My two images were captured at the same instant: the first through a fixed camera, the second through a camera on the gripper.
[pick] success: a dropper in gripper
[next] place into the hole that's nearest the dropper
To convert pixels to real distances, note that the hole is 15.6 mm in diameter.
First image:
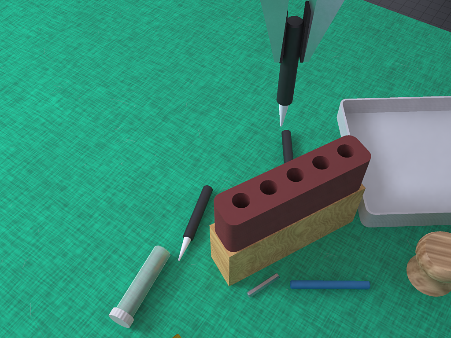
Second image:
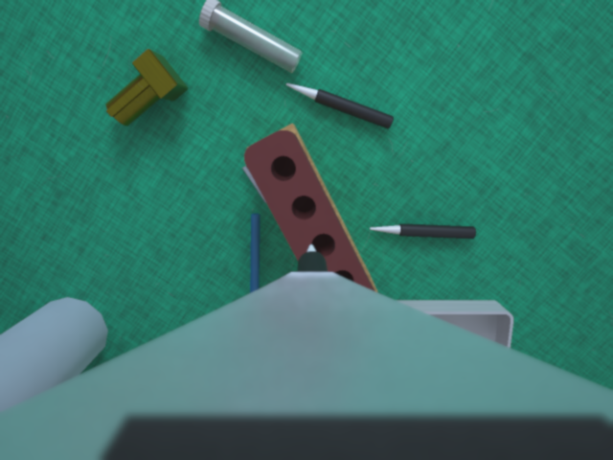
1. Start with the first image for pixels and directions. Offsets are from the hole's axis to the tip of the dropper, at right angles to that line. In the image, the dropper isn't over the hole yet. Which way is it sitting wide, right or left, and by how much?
Right, 3.8 mm

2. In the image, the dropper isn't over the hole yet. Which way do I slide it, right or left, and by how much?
Left, 3.8 mm

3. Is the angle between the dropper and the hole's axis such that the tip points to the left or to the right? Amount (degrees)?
0°

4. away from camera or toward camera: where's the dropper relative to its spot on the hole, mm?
away from camera, 4.5 mm
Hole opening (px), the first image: (268, 187)
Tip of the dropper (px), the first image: (281, 125)
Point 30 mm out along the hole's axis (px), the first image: (271, 166)
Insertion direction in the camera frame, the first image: [0.00, 0.60, 0.80]
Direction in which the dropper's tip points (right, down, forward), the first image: [0.00, 0.60, 0.80]
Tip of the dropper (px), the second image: (311, 246)
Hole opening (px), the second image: (303, 207)
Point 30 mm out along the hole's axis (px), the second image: (303, 217)
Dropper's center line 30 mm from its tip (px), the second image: (312, 267)
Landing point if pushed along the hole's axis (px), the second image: (309, 214)
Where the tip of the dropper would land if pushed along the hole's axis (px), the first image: (273, 183)
